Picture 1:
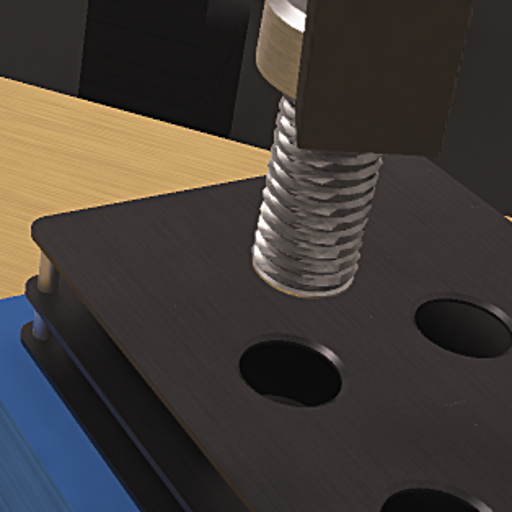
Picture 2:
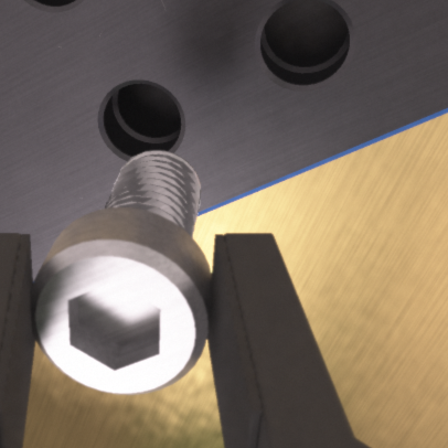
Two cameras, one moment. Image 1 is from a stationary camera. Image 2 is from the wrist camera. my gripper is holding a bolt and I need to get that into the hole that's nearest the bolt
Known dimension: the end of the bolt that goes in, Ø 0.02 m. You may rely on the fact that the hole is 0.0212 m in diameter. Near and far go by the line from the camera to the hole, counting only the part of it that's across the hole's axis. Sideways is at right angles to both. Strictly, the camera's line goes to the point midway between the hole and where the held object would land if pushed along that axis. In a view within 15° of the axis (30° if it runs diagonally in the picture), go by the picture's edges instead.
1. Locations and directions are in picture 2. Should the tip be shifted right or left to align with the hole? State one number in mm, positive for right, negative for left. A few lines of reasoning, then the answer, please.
Tip at [159, 188], hole at [141, 123]
Gap along the axis ≈ 31.5 mm
Pushed straight in, it lands at [181, 140]
Its miss has a component of 43.5 px right
Scale that way ≈ 3.78 px/mm
Offset = 43.5 / 3.78 = 11.5 mm
=> -11.5
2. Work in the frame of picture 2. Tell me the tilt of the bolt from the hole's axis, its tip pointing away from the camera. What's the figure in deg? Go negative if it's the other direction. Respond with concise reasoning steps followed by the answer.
If it were straight, the bolt would be seen about 26° from end-on
It's seen about 25° from end-on
Its rear end leans 26 - 25 = 1° towards the camera, so its tip points away from the camera
=> +1
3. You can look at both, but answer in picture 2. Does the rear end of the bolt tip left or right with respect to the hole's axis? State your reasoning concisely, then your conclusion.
Tip at [159, 188]
50 mm back along its center line: [121, 304]
If it were straight, that would be at [107, 302]
The difference has a component of 12.8 px right
At about 5.72 px/mm, that's 12.8 / 5.72 = 2.2 mm
Its rear end leans asin(2.2 / 50) = 3° that way, so its tip points left
=> right
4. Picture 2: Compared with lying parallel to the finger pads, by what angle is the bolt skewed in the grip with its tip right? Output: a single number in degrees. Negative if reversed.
+11
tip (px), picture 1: [302, 268]
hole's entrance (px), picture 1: [291, 368]
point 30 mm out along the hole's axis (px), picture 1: [315, 245]
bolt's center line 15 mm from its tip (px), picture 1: [315, 202]
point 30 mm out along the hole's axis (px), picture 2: [115, 166]
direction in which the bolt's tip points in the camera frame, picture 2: [0.19, -0.43, 0.88]
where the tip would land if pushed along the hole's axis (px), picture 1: [275, 401]
